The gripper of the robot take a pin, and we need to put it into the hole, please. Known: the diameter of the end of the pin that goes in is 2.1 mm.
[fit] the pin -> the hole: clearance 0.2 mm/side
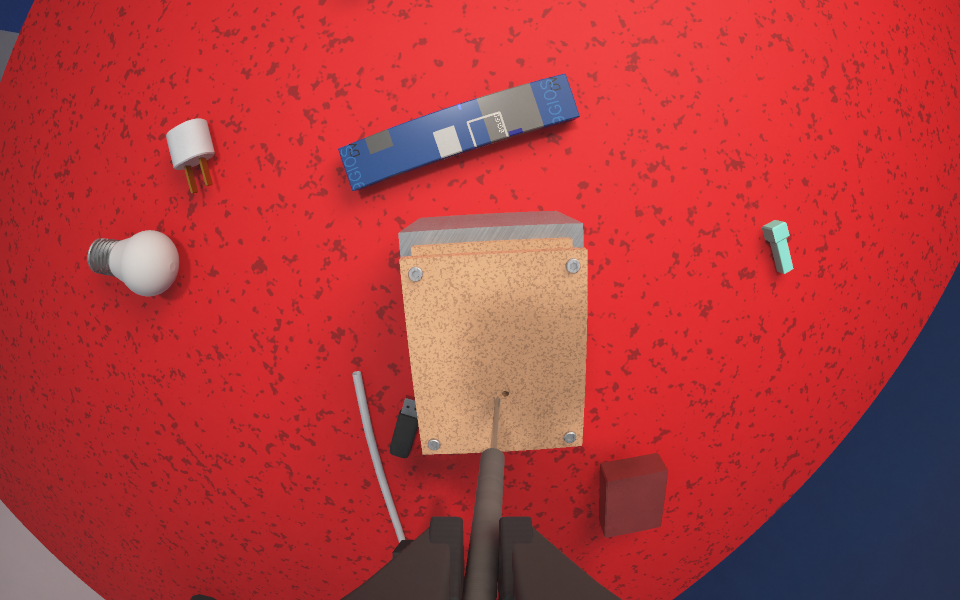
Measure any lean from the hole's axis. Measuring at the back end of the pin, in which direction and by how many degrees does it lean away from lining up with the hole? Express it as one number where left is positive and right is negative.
+4°

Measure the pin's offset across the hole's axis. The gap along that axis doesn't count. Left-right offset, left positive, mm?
2.9 mm

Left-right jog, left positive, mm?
-2.9 mm
